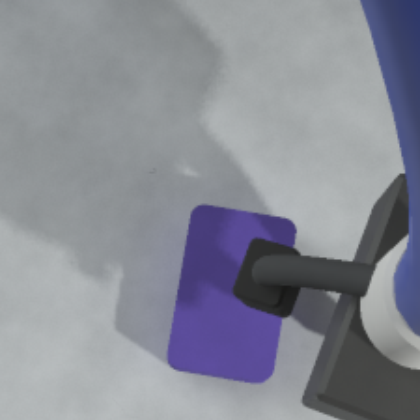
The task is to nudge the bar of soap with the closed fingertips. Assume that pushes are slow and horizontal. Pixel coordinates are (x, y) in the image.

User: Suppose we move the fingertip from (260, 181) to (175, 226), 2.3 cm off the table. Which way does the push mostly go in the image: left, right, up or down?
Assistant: left

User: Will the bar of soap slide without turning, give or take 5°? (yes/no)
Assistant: no
